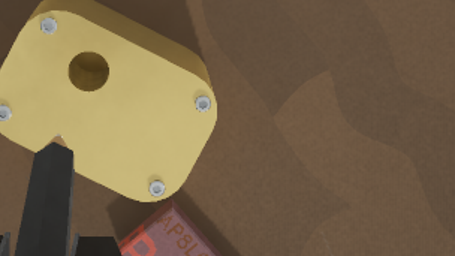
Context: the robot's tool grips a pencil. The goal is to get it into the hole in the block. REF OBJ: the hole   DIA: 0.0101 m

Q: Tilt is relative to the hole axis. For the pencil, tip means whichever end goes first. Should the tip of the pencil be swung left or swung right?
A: It should be swung right.
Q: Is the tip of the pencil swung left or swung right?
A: It's swung left.
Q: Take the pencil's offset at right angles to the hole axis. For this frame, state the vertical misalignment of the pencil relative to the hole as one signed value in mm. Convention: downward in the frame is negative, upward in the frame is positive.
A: -7 mm
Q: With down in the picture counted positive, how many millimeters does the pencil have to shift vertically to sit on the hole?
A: -7 mm
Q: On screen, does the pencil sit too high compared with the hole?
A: No
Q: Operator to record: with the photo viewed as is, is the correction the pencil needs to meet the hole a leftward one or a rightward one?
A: Rightward
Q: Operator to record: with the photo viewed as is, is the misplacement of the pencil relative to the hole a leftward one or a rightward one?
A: Leftward
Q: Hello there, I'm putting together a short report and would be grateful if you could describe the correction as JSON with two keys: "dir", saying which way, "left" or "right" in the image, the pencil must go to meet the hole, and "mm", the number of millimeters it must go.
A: {"dir": "right", "mm": 5}
